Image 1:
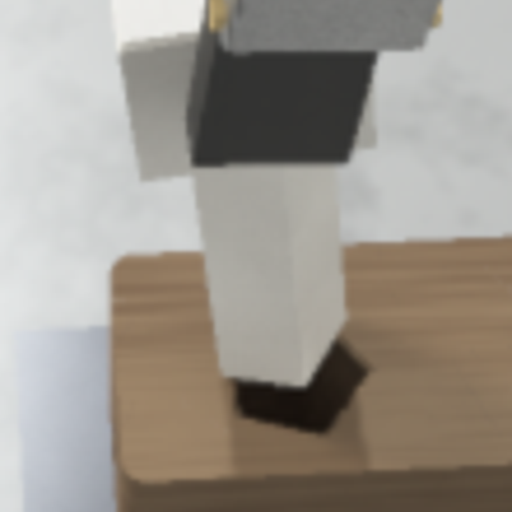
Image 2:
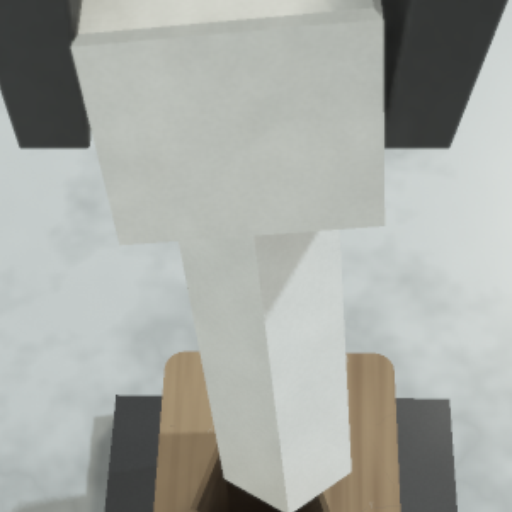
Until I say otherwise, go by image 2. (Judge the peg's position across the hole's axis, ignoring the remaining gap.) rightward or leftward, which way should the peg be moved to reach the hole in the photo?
leftward
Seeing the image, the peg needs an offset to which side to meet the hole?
The left
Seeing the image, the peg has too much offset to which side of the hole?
The right
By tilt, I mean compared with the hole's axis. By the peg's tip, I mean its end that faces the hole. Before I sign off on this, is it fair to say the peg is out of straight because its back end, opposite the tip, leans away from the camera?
Yes
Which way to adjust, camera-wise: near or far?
Near.
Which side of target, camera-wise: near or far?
Far.
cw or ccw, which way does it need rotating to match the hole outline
cw
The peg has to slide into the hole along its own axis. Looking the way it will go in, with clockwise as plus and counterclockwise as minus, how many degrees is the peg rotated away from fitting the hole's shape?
-2°
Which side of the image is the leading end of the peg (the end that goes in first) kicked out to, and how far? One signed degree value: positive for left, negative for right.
-4°
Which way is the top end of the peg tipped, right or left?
It's tipped left.
